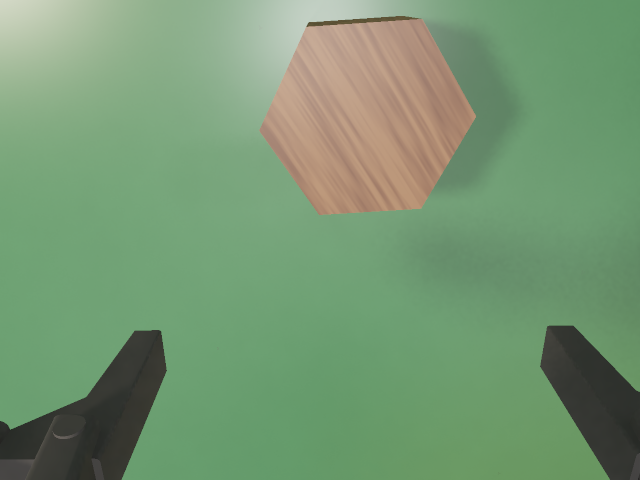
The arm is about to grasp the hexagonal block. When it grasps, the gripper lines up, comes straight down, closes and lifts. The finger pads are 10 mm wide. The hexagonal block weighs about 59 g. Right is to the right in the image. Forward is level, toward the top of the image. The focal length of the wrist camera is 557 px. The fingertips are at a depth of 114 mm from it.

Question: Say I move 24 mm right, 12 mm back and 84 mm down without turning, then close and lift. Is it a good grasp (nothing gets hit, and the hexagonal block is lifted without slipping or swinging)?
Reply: No

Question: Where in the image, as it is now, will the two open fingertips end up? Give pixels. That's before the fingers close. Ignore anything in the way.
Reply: (295, 243) and (516, 240)

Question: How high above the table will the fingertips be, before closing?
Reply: 19 mm

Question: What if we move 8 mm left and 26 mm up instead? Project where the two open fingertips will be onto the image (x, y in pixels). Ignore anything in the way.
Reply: (74, 442) and (553, 436)

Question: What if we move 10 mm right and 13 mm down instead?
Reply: (222, 318) and (566, 314)

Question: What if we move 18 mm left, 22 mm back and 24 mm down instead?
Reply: (128, 369) and (428, 366)

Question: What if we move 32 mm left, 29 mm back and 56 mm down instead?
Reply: (117, 326) and (362, 324)

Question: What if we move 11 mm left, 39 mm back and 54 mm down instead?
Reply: (184, 356) and (426, 353)

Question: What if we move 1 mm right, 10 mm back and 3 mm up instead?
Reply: (172, 400) and (545, 395)
